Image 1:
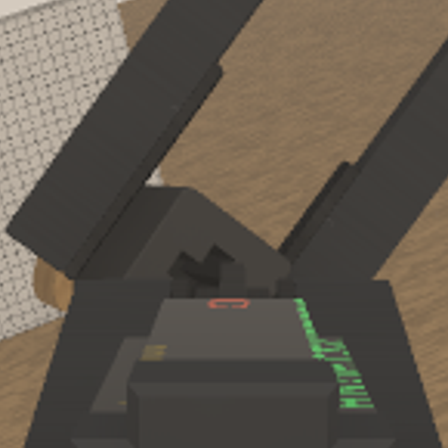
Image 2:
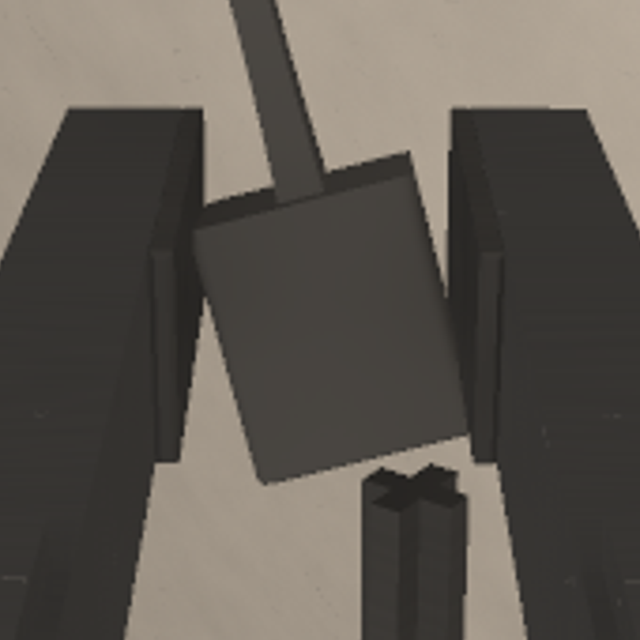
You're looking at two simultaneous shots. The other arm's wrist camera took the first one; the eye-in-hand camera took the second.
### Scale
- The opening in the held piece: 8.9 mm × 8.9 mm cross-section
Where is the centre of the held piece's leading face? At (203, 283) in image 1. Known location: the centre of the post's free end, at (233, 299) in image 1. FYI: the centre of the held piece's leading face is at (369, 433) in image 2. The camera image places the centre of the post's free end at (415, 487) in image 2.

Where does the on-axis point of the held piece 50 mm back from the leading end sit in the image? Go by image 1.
(96, 256)
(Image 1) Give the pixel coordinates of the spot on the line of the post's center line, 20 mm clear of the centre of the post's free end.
(233, 281)
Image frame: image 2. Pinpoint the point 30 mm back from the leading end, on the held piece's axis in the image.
(267, 53)
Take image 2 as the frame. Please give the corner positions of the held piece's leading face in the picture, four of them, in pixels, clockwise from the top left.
(270, 432), (469, 382), (480, 433), (257, 488)
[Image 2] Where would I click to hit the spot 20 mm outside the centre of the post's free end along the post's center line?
(420, 245)
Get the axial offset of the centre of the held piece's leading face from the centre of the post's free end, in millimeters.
4.3 mm
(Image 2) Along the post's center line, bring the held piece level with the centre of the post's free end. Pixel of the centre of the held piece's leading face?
(368, 482)
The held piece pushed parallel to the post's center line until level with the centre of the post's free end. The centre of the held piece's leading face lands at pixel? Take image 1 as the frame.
(203, 287)
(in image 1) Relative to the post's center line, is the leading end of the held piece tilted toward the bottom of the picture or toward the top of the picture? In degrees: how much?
up, 1°
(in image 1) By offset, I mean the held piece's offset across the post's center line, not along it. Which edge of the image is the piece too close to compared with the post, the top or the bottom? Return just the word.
top
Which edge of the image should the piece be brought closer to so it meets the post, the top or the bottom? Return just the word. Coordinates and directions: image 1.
bottom
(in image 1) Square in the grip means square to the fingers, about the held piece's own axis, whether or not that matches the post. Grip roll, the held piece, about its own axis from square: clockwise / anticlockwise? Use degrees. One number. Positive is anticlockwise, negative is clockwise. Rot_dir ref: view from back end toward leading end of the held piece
-2
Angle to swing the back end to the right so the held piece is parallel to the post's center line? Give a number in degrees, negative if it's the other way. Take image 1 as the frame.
+19
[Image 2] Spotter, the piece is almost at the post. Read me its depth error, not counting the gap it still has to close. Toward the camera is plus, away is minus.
-0.7 mm
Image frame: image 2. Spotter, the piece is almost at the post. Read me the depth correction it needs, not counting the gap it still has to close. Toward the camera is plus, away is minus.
+0.7 mm
